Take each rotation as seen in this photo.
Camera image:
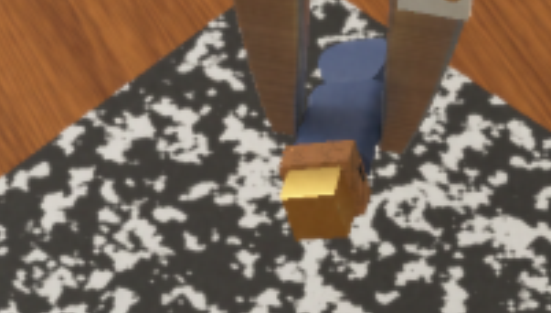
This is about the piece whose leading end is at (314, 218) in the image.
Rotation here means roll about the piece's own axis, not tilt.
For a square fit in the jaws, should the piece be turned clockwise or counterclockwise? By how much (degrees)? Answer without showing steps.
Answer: Clockwise, 18°

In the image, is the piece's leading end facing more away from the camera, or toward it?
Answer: Toward

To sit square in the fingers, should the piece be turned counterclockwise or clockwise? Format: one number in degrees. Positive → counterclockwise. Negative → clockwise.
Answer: -18
